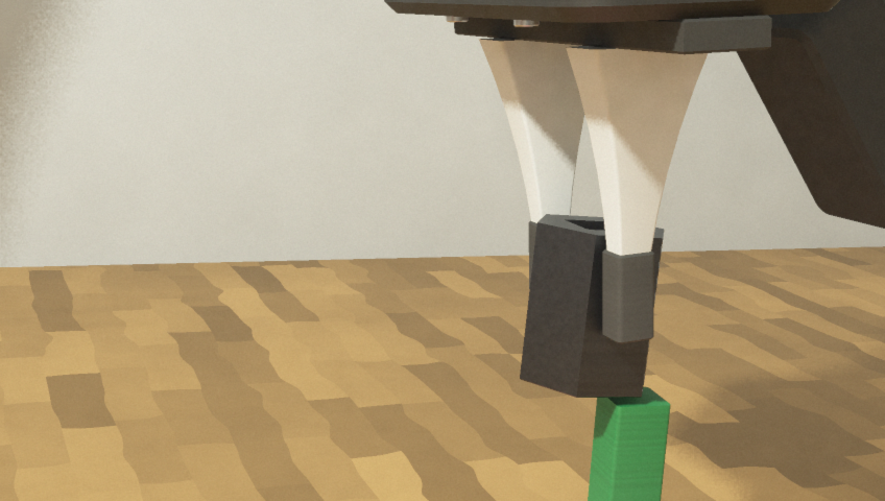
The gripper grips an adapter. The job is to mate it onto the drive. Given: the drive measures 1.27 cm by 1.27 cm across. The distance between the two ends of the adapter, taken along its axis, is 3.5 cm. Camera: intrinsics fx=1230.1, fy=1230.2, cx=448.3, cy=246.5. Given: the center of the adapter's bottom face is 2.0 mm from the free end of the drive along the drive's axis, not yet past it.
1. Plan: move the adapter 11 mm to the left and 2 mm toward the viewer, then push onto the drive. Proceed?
Not yet. That move goes the wrong way. Tilt the adapter's tail end 3 degrees toward the viewer, pivoting on its leading end. Turn it 3 degrees clockwise, as seen from its tail end. Shift the adapter 11 mm to the right and 2 mm toward the viewer. Then slide it straight on.

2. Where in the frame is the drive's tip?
[633, 396]

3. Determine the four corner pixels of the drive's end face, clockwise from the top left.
[596, 388], [648, 386], [672, 405], [618, 407]

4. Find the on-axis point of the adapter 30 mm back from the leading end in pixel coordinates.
[599, 249]

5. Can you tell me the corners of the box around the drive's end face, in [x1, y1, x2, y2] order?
[596, 386, 672, 407]

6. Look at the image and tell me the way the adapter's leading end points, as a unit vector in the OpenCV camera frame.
[-0.10, 0.98, 0.16]

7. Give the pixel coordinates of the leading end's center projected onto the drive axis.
[634, 388]

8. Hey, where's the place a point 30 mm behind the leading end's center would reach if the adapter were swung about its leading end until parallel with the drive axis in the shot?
[594, 249]

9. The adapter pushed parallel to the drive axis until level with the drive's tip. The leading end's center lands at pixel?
[582, 388]

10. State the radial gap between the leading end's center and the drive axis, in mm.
12 mm
